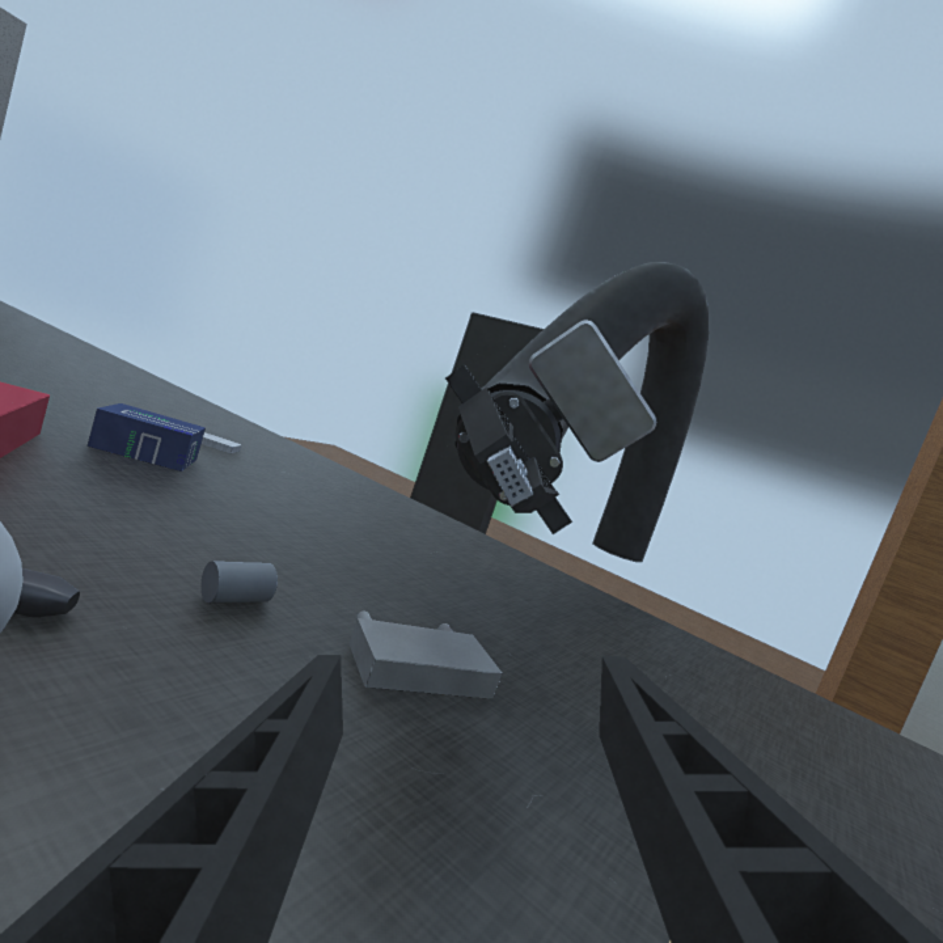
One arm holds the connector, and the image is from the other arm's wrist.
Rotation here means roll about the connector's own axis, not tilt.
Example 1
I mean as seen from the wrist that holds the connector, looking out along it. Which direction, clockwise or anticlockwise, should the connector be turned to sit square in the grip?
clockwise

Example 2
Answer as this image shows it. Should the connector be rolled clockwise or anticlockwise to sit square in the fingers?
anticlockwise

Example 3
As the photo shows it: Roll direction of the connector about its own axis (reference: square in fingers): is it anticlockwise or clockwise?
clockwise

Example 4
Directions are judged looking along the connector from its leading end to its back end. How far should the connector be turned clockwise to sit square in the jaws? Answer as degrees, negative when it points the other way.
-6.5
